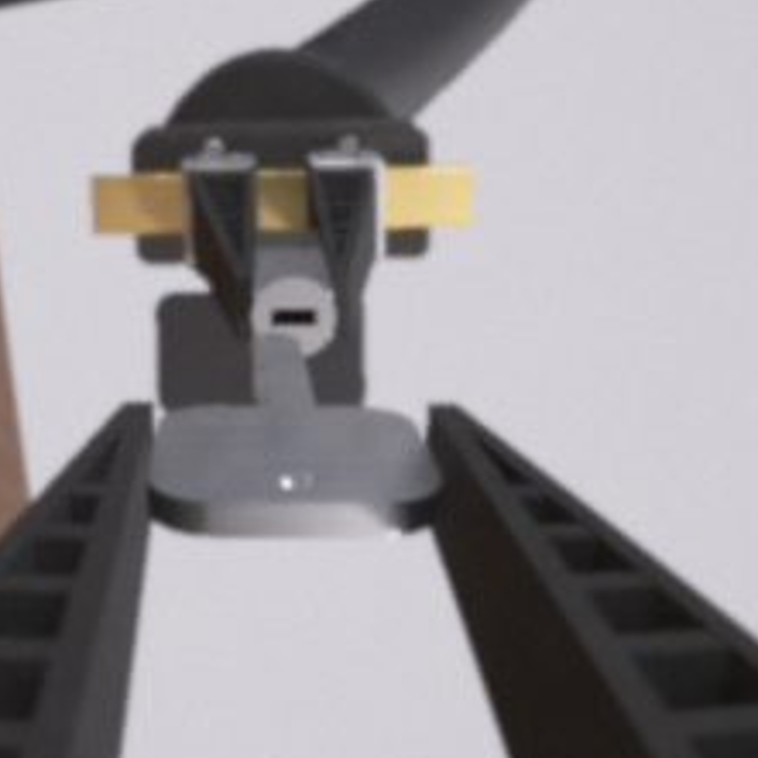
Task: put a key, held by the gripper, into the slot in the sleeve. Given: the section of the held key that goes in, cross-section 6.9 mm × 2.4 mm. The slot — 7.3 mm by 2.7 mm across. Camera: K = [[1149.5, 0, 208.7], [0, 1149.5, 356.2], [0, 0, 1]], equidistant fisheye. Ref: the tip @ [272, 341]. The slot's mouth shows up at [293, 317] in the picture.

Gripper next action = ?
Twist the key 2 degrees anticlockwise, as seen from its tail end. Move the key 3.5 mm to the right and 2.4 mm toward the bottom of the picture. Then slide it straight in.
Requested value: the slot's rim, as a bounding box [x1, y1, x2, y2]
[270, 308, 317, 326]
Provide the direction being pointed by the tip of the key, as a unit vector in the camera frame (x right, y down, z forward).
[0.01, -0.27, 0.96]
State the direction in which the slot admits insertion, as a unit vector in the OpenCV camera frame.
[0.05, -0.29, 0.96]
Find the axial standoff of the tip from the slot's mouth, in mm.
21.5
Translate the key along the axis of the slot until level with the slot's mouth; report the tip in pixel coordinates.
[271, 302]
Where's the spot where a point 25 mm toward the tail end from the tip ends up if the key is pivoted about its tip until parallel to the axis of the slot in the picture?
[273, 402]
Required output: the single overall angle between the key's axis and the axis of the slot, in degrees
2
